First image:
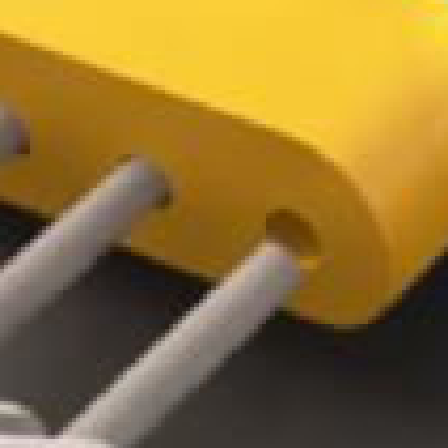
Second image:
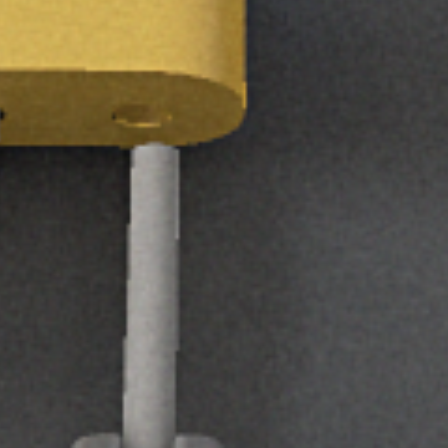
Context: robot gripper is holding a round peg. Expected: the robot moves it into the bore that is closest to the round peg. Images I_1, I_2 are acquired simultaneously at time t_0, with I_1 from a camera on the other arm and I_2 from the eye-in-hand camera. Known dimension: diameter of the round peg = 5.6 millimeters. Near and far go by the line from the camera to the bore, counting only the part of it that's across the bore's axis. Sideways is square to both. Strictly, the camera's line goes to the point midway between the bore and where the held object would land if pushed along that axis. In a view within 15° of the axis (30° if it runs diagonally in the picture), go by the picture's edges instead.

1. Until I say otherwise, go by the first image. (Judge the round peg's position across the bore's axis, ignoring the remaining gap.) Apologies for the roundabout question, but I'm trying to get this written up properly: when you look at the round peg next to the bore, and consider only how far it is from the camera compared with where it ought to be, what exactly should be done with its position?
Move it farther from the camera
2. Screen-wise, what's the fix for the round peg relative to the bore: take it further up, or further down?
Take it further up on the screen.
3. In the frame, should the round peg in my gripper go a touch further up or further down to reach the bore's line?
up
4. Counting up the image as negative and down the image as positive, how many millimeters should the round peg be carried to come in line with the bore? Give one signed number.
-1 mm
